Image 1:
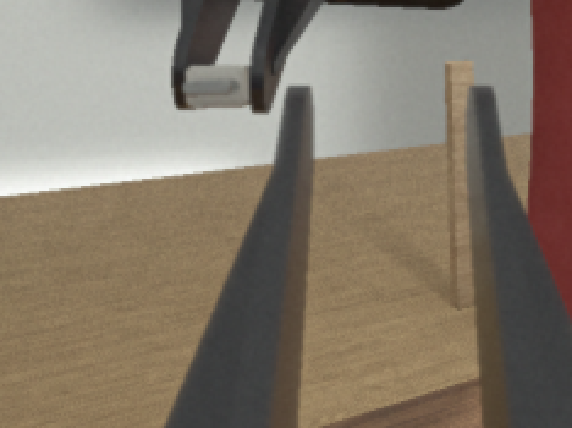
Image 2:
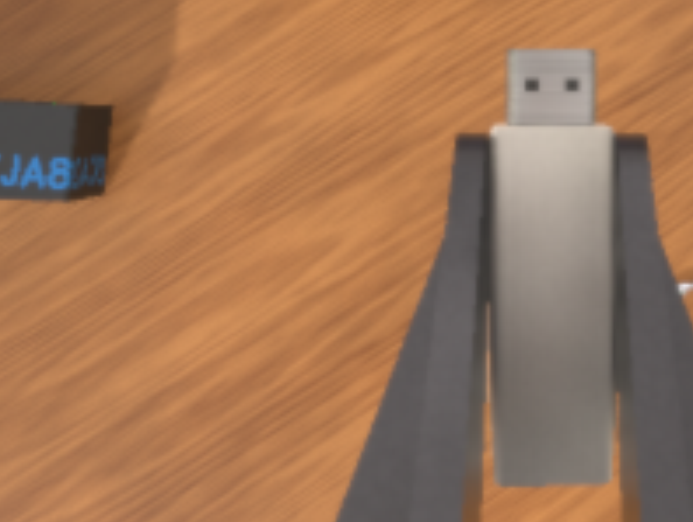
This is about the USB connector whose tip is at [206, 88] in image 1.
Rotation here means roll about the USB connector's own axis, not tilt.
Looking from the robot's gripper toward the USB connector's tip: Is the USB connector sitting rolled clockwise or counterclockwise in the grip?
Clockwise
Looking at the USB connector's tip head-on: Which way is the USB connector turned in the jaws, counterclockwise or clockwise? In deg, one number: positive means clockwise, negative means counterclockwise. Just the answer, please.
-4
